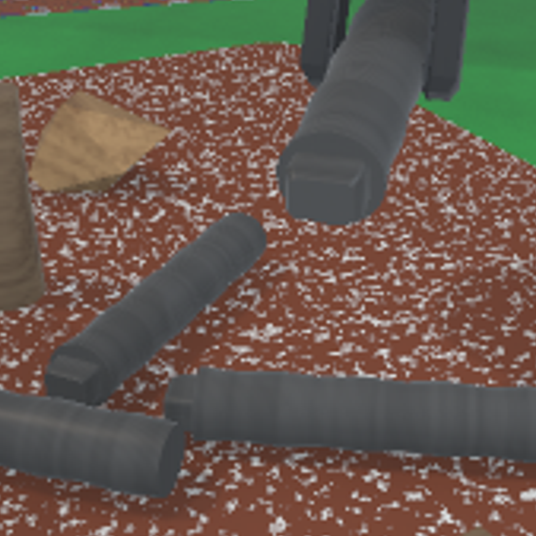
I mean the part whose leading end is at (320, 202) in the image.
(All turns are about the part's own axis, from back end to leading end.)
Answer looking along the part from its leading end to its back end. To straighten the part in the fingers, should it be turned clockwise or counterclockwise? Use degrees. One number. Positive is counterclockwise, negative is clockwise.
0.0
